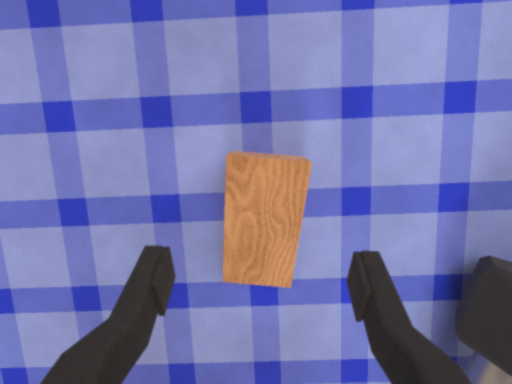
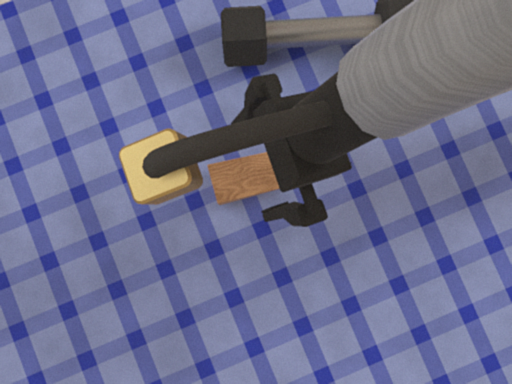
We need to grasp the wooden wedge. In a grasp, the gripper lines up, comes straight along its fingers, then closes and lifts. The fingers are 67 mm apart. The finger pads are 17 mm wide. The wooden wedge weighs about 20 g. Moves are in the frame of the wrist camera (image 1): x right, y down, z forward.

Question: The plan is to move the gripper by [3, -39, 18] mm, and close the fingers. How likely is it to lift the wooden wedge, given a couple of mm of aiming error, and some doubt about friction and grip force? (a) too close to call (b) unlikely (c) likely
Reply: c
